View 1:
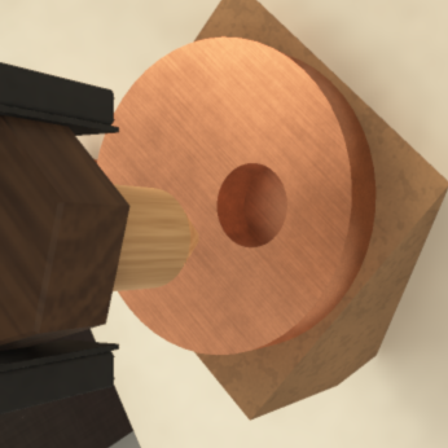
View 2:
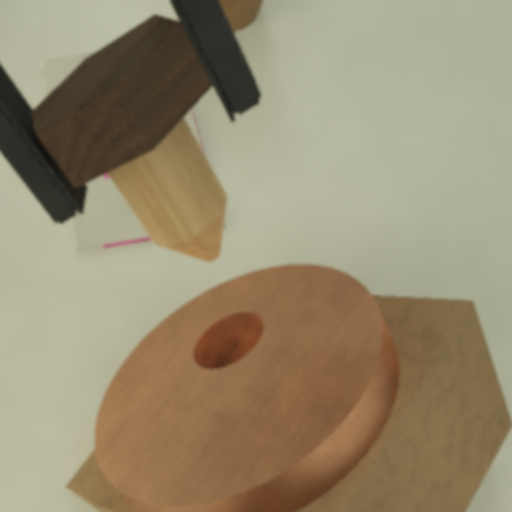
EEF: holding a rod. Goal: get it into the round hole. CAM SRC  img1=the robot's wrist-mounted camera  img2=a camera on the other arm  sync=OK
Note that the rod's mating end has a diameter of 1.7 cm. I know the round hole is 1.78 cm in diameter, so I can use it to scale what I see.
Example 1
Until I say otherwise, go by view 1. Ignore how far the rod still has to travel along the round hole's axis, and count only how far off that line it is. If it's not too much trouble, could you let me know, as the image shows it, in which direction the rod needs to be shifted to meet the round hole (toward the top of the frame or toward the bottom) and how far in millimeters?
Toward the top of the frame, 7 mm
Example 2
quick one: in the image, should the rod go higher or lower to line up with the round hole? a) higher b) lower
a
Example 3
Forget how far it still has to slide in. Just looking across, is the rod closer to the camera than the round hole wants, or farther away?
closer
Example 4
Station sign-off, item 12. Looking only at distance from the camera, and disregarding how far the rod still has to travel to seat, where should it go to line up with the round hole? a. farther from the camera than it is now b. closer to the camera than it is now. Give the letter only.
a
